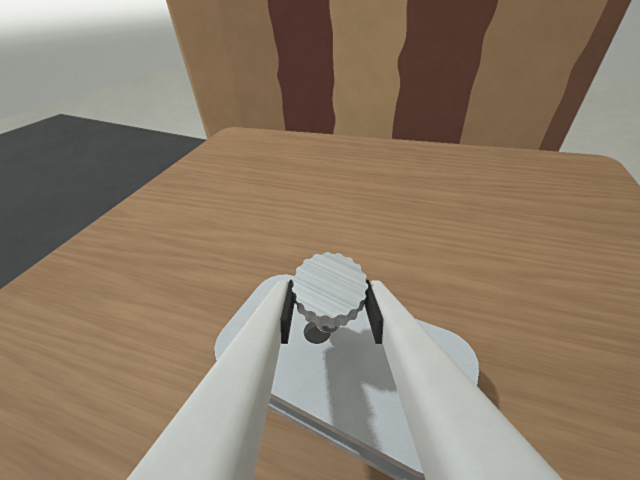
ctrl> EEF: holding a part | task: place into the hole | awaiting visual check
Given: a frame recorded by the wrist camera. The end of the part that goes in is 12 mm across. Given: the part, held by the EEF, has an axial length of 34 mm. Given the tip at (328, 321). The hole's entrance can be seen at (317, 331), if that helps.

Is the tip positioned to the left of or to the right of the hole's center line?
Right
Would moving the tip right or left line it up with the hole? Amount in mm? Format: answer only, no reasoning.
Left, 5.5 mm
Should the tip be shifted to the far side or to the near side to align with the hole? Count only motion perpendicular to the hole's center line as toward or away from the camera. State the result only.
Far side
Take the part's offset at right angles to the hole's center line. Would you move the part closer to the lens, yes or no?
No
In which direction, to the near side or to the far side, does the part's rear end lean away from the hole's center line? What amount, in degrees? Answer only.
Near side, 10°
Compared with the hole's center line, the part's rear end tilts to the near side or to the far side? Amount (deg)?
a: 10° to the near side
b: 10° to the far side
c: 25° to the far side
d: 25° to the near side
a
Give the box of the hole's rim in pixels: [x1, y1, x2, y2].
[303, 319, 331, 343]
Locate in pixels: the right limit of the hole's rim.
(331, 330)
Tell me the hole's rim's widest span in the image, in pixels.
28 px
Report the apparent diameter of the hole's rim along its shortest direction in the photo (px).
24 px
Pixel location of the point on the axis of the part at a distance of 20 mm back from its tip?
(329, 300)
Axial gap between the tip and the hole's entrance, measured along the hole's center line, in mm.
9.9 mm
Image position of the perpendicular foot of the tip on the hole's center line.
(316, 319)
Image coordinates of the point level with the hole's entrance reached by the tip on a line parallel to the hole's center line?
(328, 333)
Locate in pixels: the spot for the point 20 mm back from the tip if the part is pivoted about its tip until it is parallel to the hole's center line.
(326, 293)
